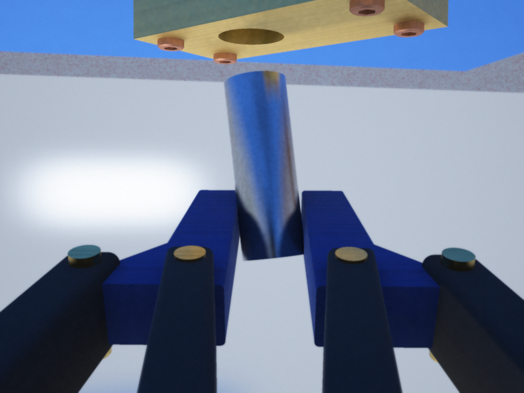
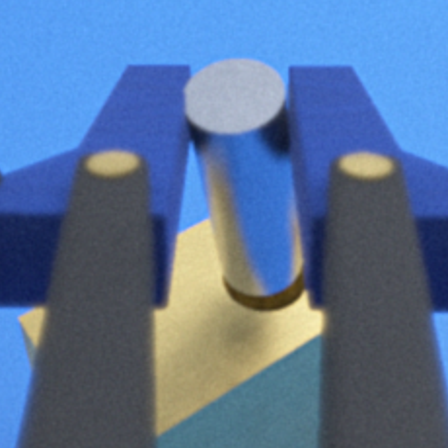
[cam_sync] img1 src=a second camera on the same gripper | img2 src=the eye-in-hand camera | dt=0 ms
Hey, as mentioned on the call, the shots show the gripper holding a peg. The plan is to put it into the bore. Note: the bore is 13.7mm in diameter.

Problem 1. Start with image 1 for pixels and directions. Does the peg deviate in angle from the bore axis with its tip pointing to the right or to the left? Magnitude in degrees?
Left, 6°
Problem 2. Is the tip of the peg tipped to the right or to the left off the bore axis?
Left
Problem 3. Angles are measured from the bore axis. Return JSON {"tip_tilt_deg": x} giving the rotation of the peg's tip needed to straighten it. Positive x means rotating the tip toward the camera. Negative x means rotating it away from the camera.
{"tip_tilt_deg": 8}
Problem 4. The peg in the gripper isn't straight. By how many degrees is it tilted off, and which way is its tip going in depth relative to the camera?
8°, tip away from the camera
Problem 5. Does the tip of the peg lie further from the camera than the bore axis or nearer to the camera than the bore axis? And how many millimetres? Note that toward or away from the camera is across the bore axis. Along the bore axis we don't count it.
Nearer, 5 mm
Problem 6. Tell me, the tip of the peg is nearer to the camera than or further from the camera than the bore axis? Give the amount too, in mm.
Nearer, 5 mm
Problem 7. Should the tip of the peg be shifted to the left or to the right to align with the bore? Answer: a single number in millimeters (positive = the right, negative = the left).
-1
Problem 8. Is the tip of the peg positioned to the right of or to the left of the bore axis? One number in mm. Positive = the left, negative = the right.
-1
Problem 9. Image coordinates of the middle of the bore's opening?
(251, 37)
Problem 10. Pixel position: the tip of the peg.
(254, 81)
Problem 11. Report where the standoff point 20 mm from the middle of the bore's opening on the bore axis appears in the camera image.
(250, 133)
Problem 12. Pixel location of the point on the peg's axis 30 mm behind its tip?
(271, 230)
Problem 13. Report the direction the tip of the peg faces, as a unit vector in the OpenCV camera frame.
[-0.11, -0.99, 0.08]
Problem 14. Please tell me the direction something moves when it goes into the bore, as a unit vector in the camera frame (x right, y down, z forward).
[0.01, -1.00, -0.05]
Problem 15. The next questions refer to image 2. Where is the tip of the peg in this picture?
(260, 258)
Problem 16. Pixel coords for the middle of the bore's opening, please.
(265, 276)
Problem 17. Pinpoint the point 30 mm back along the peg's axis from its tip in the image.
(238, 123)
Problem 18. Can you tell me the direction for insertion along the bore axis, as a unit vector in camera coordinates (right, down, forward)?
[0.00, 0.80, 0.61]
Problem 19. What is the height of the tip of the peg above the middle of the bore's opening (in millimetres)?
10 mm
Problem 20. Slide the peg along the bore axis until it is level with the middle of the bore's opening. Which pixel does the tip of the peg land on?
(259, 300)
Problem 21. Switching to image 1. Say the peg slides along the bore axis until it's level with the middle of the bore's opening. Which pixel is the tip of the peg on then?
(255, 31)
